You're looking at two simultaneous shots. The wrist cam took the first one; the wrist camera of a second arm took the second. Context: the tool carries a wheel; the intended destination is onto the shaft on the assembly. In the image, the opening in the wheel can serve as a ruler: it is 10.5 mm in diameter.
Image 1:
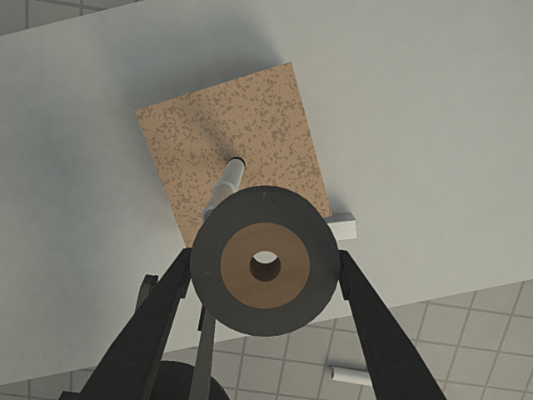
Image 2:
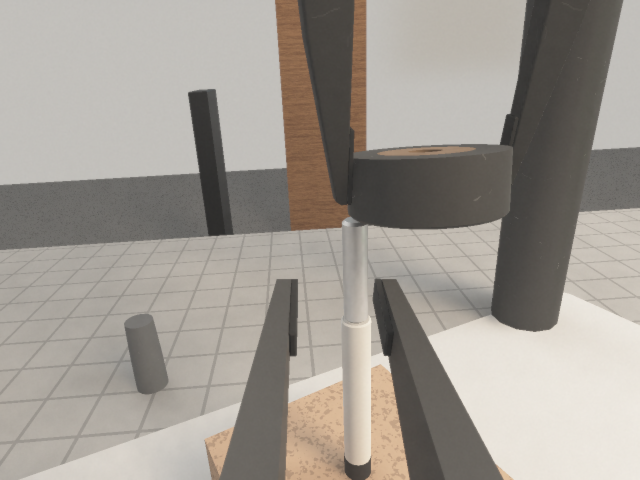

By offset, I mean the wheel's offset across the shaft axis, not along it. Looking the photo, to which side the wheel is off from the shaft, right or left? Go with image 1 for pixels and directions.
Right

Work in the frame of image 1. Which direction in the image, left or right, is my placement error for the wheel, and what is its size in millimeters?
Right, 22 mm

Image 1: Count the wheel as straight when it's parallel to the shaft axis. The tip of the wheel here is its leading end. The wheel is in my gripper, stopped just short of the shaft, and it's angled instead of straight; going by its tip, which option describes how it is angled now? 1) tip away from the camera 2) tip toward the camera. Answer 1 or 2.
1

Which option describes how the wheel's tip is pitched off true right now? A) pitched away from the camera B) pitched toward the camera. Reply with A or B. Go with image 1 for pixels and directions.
A

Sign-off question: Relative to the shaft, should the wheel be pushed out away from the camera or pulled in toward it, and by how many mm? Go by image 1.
In toward the camera, 7 mm

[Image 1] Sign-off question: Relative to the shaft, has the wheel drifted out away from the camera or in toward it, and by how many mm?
Out away from the camera, 7 mm
